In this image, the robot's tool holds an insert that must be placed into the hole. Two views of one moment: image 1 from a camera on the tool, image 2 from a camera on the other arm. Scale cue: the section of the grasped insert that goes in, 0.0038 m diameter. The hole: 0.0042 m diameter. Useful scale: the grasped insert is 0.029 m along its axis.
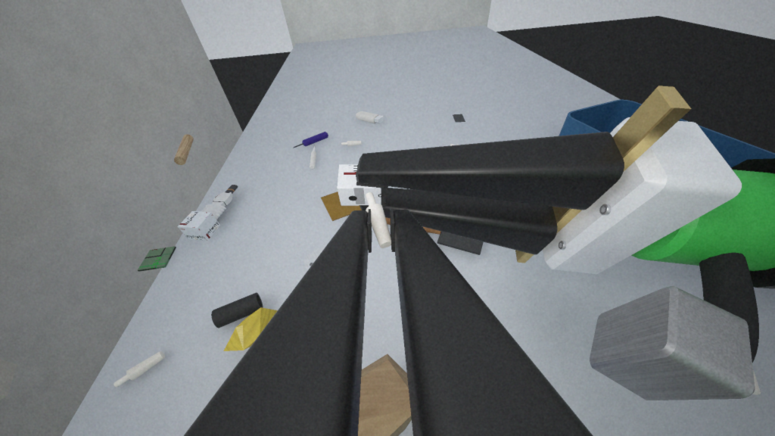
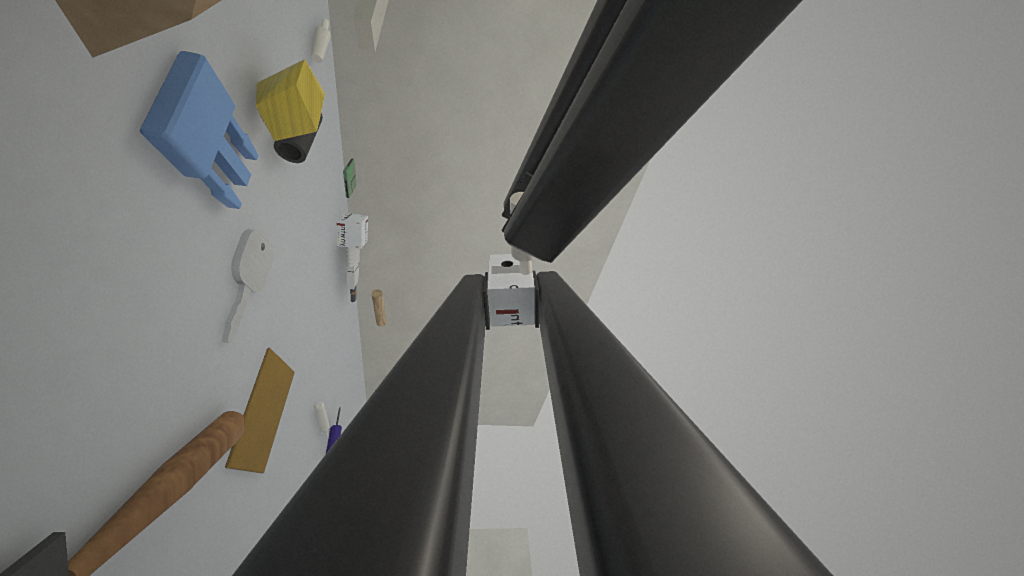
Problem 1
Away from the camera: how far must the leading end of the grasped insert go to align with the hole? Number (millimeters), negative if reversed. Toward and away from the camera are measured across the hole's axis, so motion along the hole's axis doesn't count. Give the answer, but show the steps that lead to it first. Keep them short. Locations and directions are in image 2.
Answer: Image 2: tip at (525, 270), hole at (507, 263)
Image 1: tip at (369, 194), hole at (352, 198)
Let g be the gap along the axis, d the offset away from image 2's camera, and s the offset to the right in image 2
s ≈ 6.3 mm
In image 2 it looks -2.6 mm out along the axis: 0.85 g + 0.52 d - 0.02 s = -2.6
In image 1 it looks 8.1 mm across the axis (right is positive): -0.99 d - 0.1 s = 8.1
Solving: g = 2.5 mm, d = -8.8 mm
=> 8.8

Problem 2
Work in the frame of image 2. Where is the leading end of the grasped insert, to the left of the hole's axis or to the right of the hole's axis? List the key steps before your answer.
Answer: Tip at (525, 270), hole at (507, 263)
Gap along the axis ≈ 2.4 mm
Pushed straight in, it lands at (525, 277)
Its miss has a component of 18.3 px to the right
Scale that way ≈ 2.92 px/mm
Offset = 18.3 / 2.92 = 6.3 mm
=> right

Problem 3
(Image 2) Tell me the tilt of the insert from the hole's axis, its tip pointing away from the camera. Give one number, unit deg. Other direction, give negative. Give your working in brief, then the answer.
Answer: If it were straight, the insert would be seen about 57° from end-on
It's seen about 42° from end-on
Its tail end leans 57 - 42 = 15° nearer to the camera, so its tip points further from the camera
=> 15

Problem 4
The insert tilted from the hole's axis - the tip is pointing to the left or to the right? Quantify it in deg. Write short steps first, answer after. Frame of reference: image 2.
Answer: Tip at (525, 270)
10 mm back along its center line: (524, 249)
If it were straight, that would be at (525, 243)
The difference has a component of 1.4 px to the left
At about 3.23 px/mm, that's 1.4 / 3.23 = 0.4 mm
Its tail end leans asin(0.4 / 10) = 2° that way, so its tip points to the right
=> right, 2°

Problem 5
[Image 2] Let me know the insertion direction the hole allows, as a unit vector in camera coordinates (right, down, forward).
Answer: [0.03, 0.82, 0.58]

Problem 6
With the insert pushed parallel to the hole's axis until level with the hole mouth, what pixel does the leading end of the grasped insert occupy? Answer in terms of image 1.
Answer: (369, 190)

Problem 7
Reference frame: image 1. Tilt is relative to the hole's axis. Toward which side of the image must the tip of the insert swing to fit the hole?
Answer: Right

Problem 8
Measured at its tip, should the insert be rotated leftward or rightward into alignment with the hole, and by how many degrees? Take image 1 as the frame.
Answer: Rightward, 16°
